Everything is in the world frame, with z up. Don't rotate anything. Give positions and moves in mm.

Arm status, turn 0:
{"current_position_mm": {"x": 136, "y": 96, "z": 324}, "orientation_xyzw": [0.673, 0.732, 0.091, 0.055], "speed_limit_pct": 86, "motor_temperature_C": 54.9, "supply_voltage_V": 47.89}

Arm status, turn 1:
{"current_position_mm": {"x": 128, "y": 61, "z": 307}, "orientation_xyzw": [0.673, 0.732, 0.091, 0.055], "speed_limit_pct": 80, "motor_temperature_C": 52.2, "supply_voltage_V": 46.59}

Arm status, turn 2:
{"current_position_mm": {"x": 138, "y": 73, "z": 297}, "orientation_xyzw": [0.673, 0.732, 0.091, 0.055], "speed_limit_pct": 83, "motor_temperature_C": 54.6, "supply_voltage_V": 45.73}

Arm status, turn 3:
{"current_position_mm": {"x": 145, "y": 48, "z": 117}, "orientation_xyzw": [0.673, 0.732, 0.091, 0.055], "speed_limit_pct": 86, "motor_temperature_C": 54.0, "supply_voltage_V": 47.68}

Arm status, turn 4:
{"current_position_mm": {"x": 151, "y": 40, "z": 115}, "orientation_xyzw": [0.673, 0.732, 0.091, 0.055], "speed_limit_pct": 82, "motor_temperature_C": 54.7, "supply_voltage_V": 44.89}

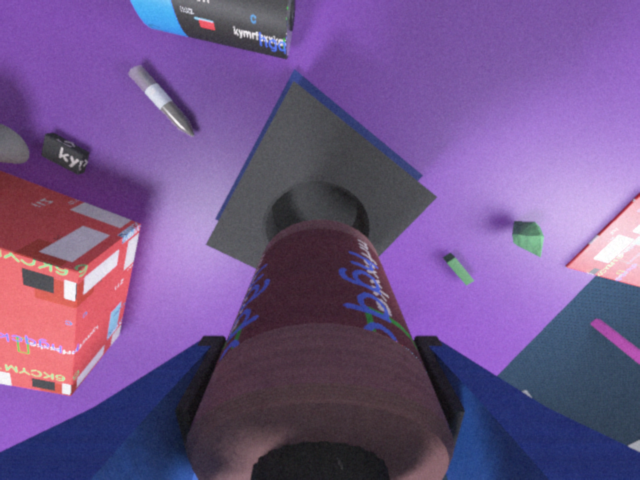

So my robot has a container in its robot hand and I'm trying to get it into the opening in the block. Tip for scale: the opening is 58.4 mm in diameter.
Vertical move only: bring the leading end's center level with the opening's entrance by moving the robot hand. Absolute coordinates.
{"x": 151, "y": 40, "z": 85}
